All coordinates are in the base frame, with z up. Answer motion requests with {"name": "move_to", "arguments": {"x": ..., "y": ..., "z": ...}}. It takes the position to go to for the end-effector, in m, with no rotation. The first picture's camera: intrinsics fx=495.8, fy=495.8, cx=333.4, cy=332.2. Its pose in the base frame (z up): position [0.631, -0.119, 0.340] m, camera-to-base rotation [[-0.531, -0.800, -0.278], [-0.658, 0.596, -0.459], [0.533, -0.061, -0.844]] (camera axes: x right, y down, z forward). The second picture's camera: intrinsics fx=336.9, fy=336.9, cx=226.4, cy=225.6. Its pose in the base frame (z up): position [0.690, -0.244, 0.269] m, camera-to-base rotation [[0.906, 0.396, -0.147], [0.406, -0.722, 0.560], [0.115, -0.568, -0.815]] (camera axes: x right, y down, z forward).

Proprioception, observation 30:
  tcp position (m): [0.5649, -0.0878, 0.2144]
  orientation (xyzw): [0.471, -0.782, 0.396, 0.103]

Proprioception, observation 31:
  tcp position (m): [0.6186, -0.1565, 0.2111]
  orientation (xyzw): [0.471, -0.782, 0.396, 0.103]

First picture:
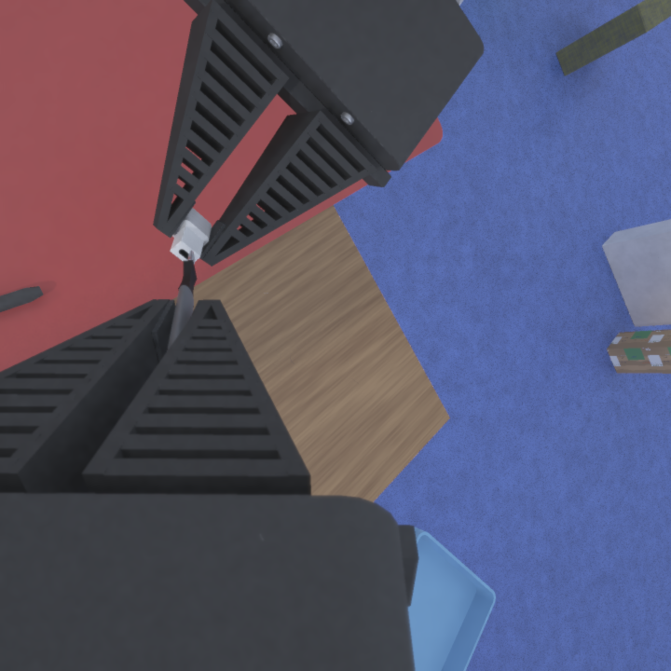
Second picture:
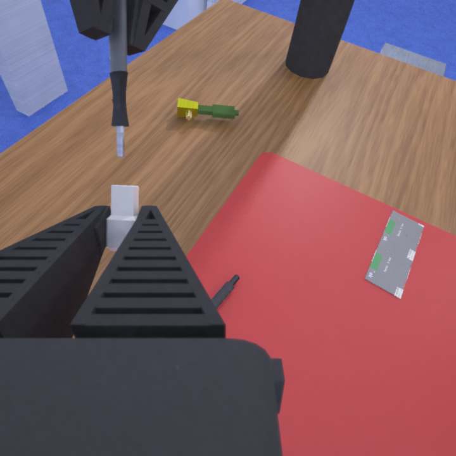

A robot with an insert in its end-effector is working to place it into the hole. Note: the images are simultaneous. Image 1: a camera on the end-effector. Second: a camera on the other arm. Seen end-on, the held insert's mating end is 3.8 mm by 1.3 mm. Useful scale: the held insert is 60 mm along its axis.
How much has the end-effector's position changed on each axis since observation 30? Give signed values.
[0.0537, -0.0687, -0.0033]
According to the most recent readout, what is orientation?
[0.471, -0.782, 0.396, 0.103]
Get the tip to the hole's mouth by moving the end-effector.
{"name": "move_to", "arguments": {"x": 0.6202, "y": -0.1590, "z": 0.1995}}
